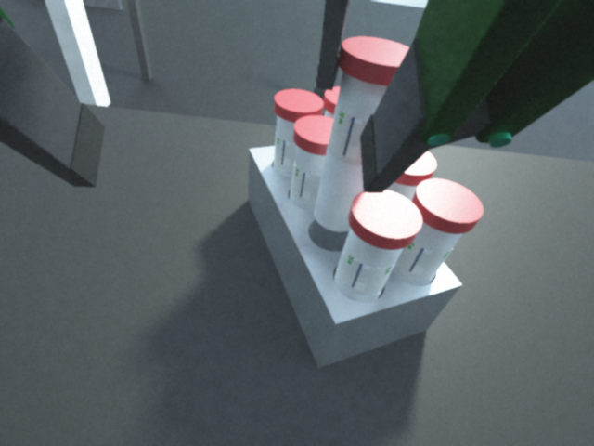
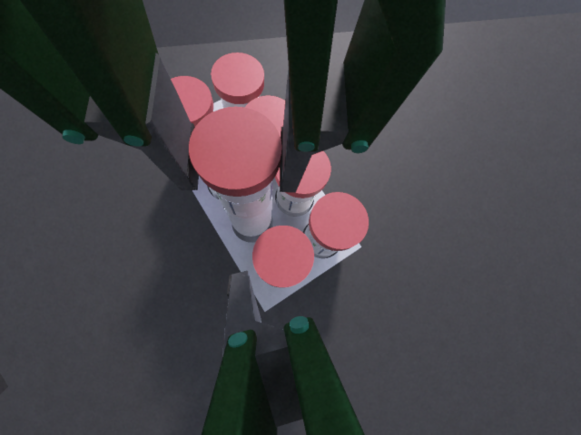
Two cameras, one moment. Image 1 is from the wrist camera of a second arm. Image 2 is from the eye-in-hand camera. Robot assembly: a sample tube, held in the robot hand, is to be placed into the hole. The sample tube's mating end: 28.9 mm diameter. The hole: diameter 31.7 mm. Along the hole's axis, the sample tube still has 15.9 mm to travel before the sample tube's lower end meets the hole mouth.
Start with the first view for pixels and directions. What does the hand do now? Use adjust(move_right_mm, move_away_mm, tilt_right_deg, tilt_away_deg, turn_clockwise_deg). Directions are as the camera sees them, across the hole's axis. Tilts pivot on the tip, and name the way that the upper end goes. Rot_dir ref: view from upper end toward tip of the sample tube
adjust(0.0, 0.0, 0, 0, 0)
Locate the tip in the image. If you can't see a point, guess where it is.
(336, 216)
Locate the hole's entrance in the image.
(331, 233)
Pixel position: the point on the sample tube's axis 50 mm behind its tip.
(354, 149)
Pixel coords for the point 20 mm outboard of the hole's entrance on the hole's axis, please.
(337, 211)
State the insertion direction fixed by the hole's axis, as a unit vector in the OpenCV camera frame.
[-0.12, 0.71, 0.70]
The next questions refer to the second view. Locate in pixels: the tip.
(251, 217)
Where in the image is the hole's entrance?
(252, 222)
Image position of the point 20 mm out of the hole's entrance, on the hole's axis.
(250, 215)
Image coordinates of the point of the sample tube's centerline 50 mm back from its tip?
(246, 192)
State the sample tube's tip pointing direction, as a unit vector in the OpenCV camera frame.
[-0.08, 0.26, 0.96]
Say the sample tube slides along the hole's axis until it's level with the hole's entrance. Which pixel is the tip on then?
(252, 222)
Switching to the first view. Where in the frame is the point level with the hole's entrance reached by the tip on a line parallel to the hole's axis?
(331, 233)
